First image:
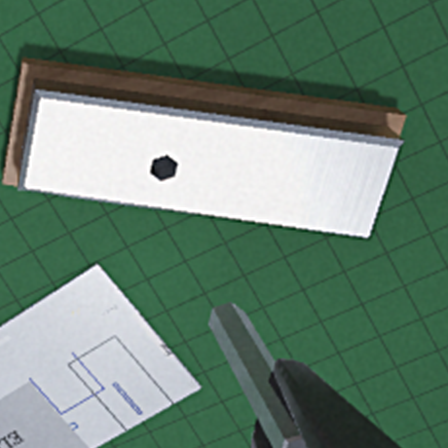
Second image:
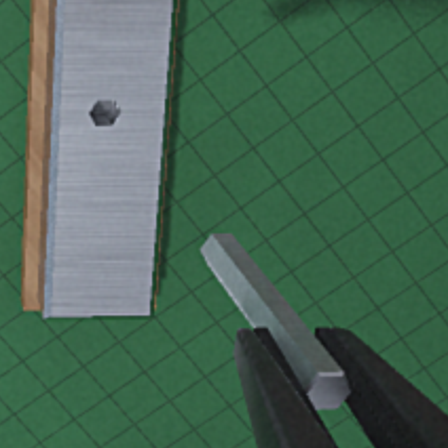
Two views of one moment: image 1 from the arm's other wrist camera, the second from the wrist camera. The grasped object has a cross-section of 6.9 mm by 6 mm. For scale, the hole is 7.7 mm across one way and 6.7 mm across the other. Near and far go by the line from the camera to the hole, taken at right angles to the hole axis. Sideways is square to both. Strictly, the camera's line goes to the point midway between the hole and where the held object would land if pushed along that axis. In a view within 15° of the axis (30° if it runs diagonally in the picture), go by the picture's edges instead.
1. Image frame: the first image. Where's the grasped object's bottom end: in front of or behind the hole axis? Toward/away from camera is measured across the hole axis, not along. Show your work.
The first image: tip at x=225, y=316, hole at x=163, y=168
The second image: tip at x=218, y=248, hole at x=105, y=113
Let g be the gap along the axis, d the offset away from the first image's camera, and s the offset to the right in the first image
s ≈ -0.2 mm
In the first image it looks 29.7 mm out along the axis: 0.42 g + 0.91 d = 29.7
In the second image it looks 2.7 mm across the axis (right is positive): -1.0 d - 0.05 s = 2.7
Solving: g = 76.5 mm, d = -2.7 mm
Answer: In front
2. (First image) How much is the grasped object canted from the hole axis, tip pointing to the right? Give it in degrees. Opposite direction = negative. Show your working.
Tip at x=225, y=316
30 mm back along its center line: x=281, y=414
If it were straight, that would be at x=269, y=420
The difference has a component of 12.9 px to the right
At about 6.71 px/mm, that's 12.9 / 6.71 = 1.9 mm
Its rear end leans asin(1.9 / 30) = 4° that way, so its tip points to the left
Answer: -4
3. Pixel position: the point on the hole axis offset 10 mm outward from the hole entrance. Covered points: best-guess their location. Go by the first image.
x=170, y=183
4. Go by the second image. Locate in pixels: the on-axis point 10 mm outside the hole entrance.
x=114, y=127
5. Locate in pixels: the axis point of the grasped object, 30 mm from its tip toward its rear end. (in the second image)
x=297, y=351
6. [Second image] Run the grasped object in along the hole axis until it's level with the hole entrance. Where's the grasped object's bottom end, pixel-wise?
x=114, y=107
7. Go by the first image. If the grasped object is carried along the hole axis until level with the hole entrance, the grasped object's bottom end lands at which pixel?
x=159, y=160
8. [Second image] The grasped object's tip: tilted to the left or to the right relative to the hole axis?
Left
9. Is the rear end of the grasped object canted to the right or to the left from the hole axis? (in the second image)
Right
